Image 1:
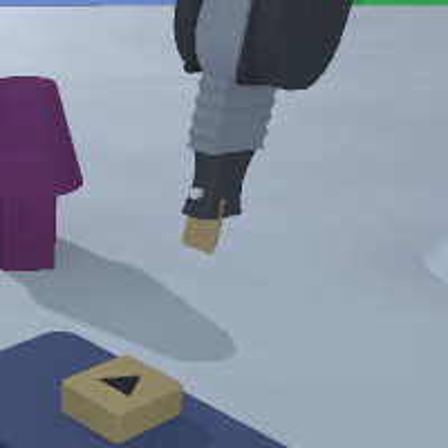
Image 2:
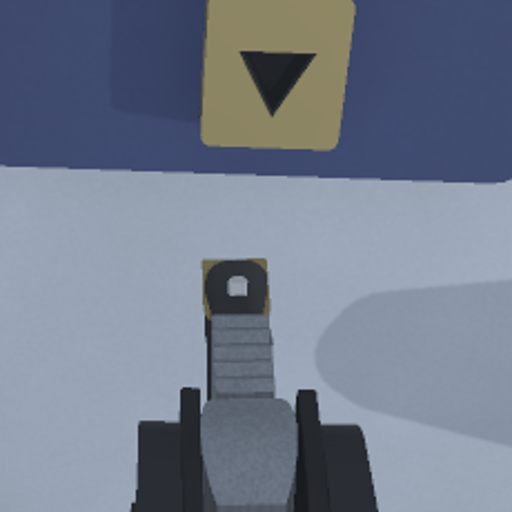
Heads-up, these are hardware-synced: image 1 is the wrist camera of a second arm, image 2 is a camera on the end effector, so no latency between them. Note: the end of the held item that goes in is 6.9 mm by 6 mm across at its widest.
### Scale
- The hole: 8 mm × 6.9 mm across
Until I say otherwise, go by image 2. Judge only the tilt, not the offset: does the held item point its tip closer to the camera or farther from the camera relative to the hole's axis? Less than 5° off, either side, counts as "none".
Closer
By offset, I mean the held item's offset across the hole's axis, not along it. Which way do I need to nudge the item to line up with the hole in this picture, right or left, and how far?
Right, 7 mm
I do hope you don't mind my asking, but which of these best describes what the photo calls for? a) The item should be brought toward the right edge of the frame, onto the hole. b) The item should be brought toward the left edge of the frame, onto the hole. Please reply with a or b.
a
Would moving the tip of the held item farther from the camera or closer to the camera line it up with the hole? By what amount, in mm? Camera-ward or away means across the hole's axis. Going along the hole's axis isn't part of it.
11 mm closer
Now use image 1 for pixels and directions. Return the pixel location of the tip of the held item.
(203, 248)
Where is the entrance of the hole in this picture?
(122, 383)
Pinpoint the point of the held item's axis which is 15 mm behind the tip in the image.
(223, 156)
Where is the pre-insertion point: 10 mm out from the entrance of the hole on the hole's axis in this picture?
(127, 335)
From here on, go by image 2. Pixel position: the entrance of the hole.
(275, 74)
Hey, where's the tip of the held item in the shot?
(233, 273)
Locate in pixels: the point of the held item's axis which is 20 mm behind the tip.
(240, 397)
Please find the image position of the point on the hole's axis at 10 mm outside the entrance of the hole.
(281, 109)
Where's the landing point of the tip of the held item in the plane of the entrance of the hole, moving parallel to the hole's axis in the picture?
(225, 173)
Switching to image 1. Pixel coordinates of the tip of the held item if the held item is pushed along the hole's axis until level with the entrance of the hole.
(186, 373)
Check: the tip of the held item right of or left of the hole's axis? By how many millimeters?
12 mm right
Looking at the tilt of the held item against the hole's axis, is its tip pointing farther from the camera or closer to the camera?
Closer
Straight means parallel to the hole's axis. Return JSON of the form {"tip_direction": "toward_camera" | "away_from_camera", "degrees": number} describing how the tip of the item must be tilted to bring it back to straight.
{"tip_direction": "away_from_camera", "degrees": 6}
